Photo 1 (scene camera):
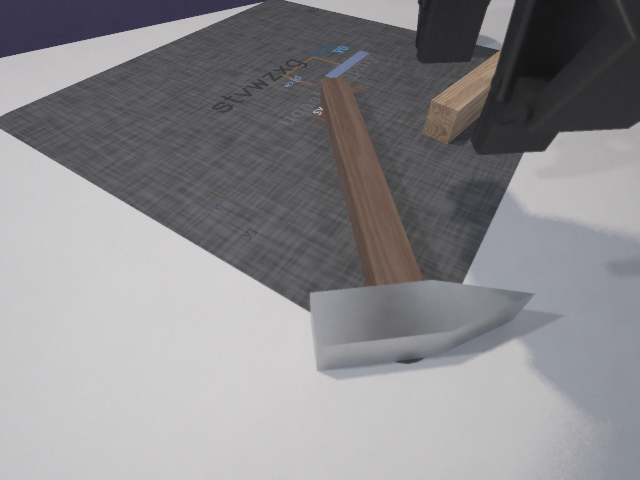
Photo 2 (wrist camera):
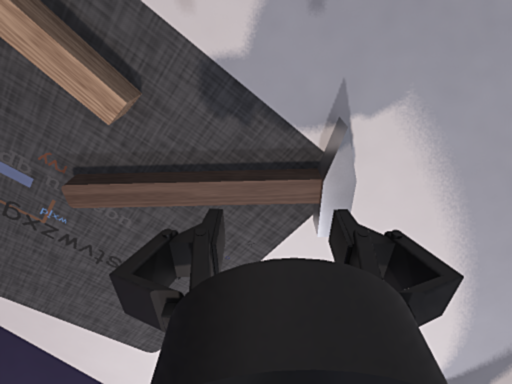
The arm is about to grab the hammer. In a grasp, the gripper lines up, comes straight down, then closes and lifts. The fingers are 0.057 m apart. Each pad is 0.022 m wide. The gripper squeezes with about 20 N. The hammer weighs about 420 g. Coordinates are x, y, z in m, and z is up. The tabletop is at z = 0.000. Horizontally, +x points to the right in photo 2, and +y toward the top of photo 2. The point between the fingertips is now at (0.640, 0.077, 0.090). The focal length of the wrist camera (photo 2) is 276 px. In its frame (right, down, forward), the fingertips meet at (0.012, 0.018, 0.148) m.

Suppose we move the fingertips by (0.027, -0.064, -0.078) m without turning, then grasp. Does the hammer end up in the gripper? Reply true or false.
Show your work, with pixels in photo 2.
Open fingertips: (268, 226) and (331, 227)
Their height above the table: 0.012 m
Way in: a finger hits the hammer at (335, 236).
Answer: false

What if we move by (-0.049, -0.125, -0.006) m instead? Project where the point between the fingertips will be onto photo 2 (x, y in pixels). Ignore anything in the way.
(209, 342)

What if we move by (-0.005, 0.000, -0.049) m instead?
(266, 180)
